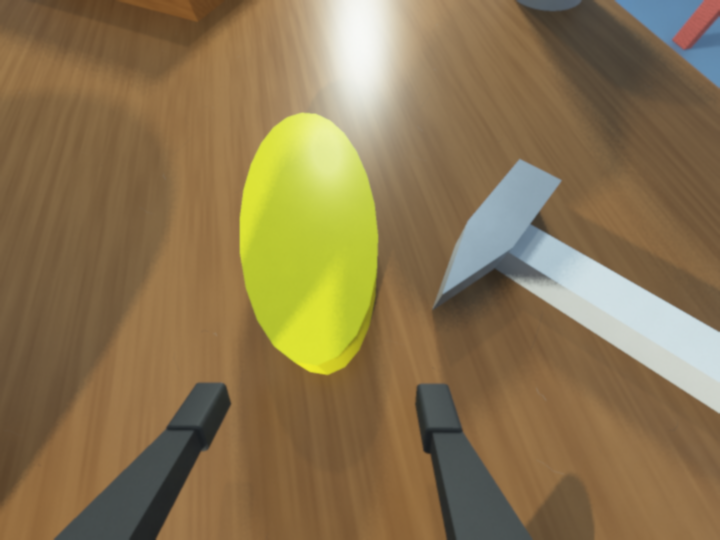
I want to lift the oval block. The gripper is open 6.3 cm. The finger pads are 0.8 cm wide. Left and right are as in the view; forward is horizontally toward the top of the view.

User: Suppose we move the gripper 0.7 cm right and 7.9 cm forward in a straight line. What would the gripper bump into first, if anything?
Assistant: The oval block
